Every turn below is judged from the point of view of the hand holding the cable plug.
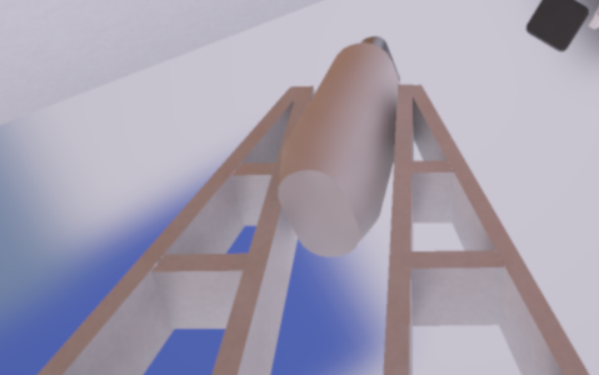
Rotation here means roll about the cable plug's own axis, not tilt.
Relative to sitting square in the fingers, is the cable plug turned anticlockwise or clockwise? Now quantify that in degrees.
anticlockwise, 18.0 degrees
